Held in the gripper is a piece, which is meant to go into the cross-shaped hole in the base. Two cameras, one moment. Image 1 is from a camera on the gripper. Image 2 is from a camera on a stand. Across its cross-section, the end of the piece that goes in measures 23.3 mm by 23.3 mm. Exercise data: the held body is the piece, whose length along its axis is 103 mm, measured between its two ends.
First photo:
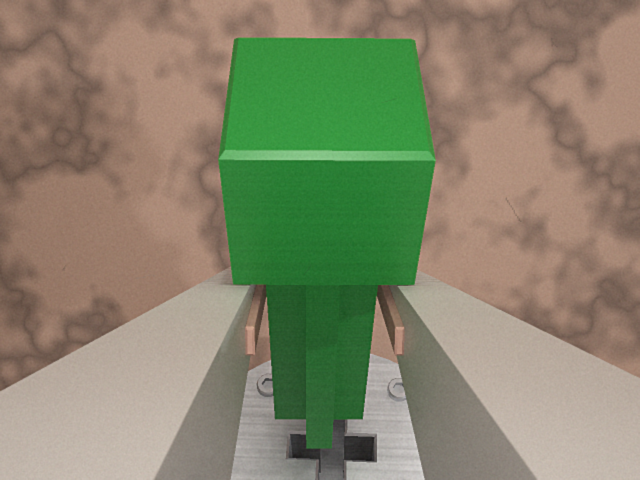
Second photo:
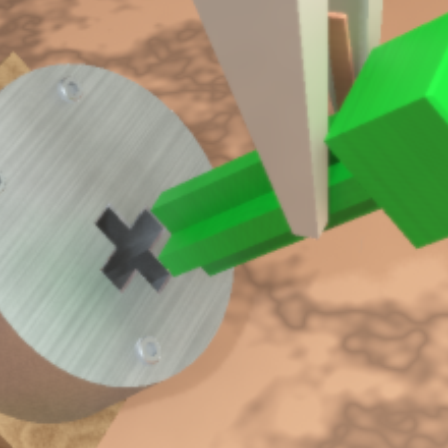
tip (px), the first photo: [318, 408]
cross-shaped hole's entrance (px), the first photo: [331, 446]
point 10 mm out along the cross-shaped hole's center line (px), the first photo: [331, 431]
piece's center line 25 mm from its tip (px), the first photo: [319, 355]
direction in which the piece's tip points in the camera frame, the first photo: [-0.01, 0.68, 0.74]
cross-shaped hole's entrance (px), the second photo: [134, 248]
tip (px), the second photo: [185, 234]
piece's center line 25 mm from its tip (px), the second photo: [252, 206]
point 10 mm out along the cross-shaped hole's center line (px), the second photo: [157, 234]
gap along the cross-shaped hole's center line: 13 mm
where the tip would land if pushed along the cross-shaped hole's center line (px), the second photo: [153, 252]
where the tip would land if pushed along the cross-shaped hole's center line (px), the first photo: [319, 429]
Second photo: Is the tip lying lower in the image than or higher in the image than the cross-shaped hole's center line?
lower
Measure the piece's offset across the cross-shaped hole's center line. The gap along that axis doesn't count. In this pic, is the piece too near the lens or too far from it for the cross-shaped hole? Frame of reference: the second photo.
Too far
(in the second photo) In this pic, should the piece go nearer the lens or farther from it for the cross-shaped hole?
Nearer
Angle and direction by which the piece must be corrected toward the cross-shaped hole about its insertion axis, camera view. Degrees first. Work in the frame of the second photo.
3° clockwise
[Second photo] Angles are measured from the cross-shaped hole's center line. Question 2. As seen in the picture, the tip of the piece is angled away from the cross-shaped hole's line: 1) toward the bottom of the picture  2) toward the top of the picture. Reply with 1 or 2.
2
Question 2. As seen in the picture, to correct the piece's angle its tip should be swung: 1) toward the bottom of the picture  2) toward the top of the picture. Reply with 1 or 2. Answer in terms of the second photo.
1
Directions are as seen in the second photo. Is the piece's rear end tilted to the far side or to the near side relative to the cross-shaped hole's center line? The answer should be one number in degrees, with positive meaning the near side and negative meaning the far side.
0
